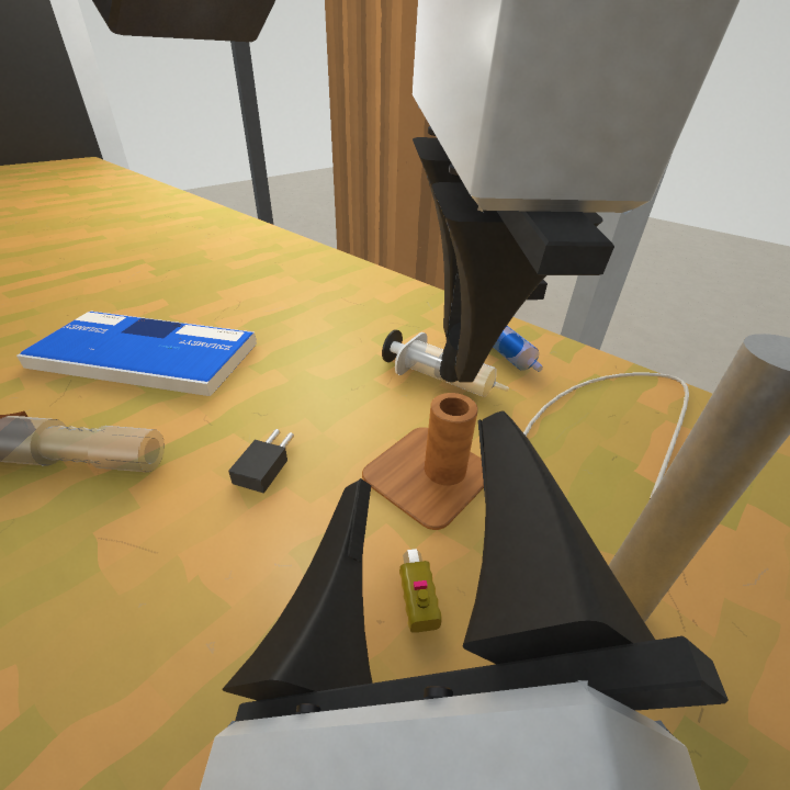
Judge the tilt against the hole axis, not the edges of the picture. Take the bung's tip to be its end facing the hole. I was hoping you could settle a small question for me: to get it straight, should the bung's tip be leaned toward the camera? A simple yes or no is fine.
Yes

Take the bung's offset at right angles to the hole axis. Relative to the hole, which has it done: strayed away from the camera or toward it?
toward

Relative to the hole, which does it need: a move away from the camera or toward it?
away

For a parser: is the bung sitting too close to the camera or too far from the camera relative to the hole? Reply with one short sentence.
It is too close to the camera.

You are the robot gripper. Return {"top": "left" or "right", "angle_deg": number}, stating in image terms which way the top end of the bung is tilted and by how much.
{"top": "right", "angle_deg": 8}

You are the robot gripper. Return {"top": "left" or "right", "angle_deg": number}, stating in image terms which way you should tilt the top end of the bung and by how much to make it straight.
{"top": "left", "angle_deg": 8}

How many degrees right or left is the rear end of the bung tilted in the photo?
8° right.

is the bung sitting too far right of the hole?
no

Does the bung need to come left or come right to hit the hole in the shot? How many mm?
Right, 3.4 mm
